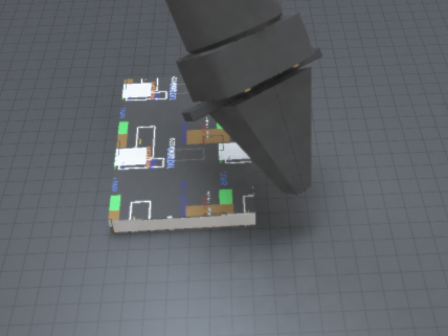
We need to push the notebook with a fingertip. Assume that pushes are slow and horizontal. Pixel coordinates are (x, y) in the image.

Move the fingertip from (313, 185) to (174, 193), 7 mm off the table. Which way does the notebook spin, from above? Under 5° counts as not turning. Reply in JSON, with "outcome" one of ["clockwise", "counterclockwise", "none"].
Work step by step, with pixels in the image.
In the image, it goes mostly left.
The center of mass is at (183, 145).
The push's line passes below the center of mass.
Pushing left, below the center of mass, turns it clockwise.
Answer: {"outcome": "clockwise"}
